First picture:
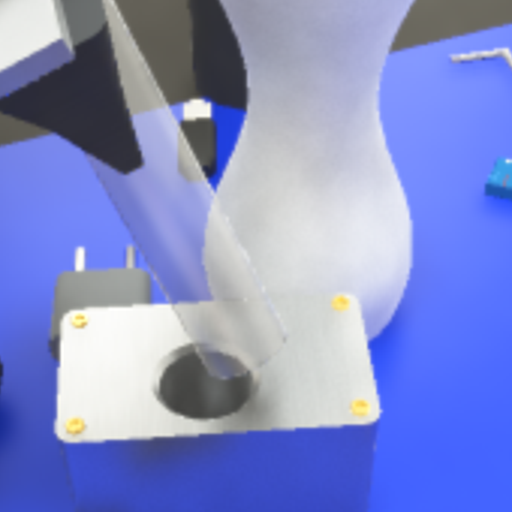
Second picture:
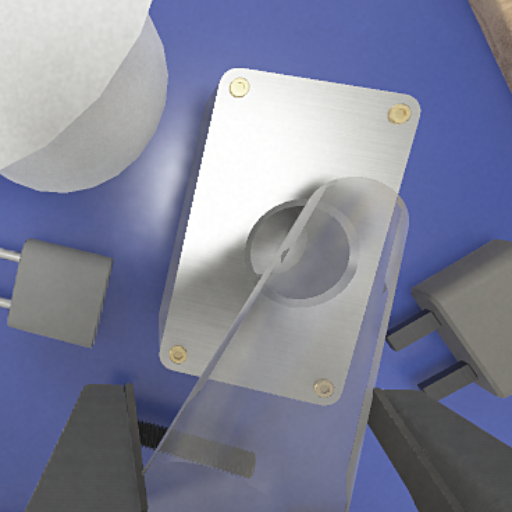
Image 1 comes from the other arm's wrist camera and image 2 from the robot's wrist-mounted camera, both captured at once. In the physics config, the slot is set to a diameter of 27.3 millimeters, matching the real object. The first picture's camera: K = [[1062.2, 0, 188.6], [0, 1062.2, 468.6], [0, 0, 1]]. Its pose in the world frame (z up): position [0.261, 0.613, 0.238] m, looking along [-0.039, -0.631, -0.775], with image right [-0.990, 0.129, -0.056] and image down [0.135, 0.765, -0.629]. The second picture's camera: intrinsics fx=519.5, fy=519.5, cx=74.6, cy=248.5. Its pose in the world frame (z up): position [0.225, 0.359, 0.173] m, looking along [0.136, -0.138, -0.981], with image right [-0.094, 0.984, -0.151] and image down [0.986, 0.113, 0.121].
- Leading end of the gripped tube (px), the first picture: (249, 355)
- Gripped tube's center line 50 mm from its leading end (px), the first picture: (160, 193)
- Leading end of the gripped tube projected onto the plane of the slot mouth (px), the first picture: (250, 392)
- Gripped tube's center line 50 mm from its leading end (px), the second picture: (310, 325)
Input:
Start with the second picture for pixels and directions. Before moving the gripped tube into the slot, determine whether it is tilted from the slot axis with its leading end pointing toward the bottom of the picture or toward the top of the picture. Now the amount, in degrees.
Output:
Up, 27°
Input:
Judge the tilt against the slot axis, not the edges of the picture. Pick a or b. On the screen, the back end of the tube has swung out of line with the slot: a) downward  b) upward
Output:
a
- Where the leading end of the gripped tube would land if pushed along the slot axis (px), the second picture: (334, 216)
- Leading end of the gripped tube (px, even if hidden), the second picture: (354, 219)
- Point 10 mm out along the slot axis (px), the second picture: (311, 258)
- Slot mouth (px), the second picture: (301, 253)
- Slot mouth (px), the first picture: (205, 379)
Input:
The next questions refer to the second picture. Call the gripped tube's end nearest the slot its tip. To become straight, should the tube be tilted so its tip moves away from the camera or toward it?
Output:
It should be tilted so its tip moves toward the camera.
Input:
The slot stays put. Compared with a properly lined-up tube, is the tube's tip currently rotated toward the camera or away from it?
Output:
The tip is rotated 20° away from the camera.
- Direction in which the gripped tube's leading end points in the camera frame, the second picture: [0.55, -0.43, 0.72]
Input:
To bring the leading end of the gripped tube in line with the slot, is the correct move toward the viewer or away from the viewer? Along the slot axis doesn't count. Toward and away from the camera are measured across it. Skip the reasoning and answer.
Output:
Toward
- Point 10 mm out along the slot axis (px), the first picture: (204, 354)
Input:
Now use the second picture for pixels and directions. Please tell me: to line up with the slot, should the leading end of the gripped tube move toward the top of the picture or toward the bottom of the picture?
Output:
Down
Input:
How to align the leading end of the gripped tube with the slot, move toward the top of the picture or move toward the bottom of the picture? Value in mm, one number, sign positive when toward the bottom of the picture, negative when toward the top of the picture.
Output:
12.9
